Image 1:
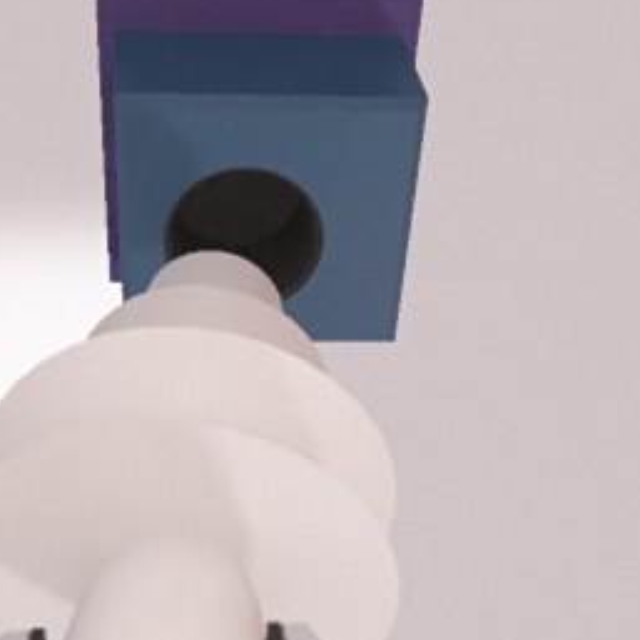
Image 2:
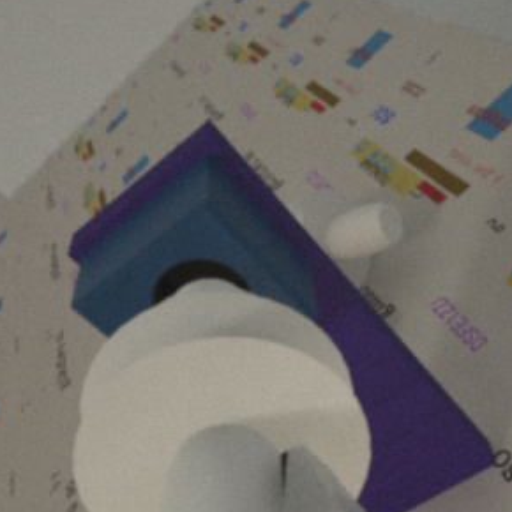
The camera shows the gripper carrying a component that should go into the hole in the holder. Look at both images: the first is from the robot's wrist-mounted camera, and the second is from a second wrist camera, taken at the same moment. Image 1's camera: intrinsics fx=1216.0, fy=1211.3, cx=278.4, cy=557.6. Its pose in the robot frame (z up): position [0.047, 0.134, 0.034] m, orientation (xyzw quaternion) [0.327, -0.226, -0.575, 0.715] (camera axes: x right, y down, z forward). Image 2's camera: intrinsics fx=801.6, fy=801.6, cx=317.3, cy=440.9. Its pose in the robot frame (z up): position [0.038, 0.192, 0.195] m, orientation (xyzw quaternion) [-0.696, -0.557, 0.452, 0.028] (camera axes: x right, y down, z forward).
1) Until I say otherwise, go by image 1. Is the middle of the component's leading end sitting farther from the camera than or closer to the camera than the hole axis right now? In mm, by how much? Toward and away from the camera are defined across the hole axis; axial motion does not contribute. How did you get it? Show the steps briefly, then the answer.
Image 1: tip at [214, 307], hole at [243, 242]
Image 2: tip at [210, 317], hole at [202, 302]
Let g be the gap along the axis, d the offset away from image 1's camera, and s the offset to the right in image 1
s ≈ -5.1 mm
In image 1 it looks 8.0 mm out along the axis: 0.49 g + 0.87 d + 0.03 s = 8.0
In image 2 it looks 2.9 mm out along the axis: 0.55 g - 0.52 d + 0.65 s = 2.9
Solving: g = 13.2 mm, d = 2.0 mm
So: 2.0 mm farther
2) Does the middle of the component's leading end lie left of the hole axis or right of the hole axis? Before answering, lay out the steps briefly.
Tip at [214, 307], hole at [243, 242]
Gap along the axis ≈ 13.1 mm
Pushed straight in, it lands at [209, 258]
Its miss has a component of 35.8 px left
Scale that way ≈ 6.97 px/mm
Offset = 35.8 / 6.97 = 5.1 mm
So: Left
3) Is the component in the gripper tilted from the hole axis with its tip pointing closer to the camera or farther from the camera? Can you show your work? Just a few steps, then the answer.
Tip at [214, 307]
50 mm back along its center line: [177, 575]
If it were straight, that would be at [238, 558]
The difference has a component of 13.5 px farther from the camera
At about 6.73 px/mm, that's 13.5 / 6.73 = 2.0 mm
Its back end leans asin(2.0 / 50) = 2° that way, so its tip points closer to the camera
So: Closer
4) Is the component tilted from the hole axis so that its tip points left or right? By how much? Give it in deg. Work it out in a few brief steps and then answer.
Tip at [214, 307]
50 mm back along its center line: [177, 575]
If it were straight, that would be at [238, 558]
The difference has a component of 63.2 px left
At about 9.35 px/mm, that's 63.2 / 9.35 = 6.8 mm
Its back end leans asin(6.8 / 50) = 8° that way, so its tip points right
So: 8° right
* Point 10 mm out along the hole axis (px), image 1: [248, 278]
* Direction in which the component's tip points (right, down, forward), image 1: [0.04, -0.72, 0.69]
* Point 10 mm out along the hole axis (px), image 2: [201, 328]
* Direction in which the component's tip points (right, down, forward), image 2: [-0.16, -0.59, 0.80]
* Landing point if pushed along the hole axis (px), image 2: [210, 283]
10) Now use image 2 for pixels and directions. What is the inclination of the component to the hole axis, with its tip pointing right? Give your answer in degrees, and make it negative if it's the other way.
-3
